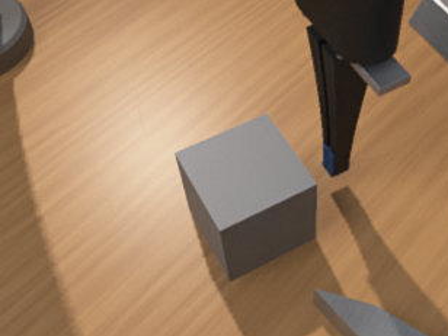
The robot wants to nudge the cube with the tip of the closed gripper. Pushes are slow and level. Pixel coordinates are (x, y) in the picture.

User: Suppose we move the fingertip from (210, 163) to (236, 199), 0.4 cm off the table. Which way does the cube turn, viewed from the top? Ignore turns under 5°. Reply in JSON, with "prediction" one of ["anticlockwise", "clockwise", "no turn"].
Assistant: {"prediction": "no turn"}
